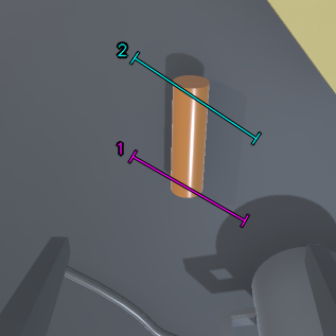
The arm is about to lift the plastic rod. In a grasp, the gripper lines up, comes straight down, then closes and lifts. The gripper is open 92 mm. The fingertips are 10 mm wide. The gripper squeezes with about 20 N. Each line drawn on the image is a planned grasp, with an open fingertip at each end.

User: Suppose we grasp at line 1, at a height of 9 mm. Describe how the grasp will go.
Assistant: It slips out as the fingers close.
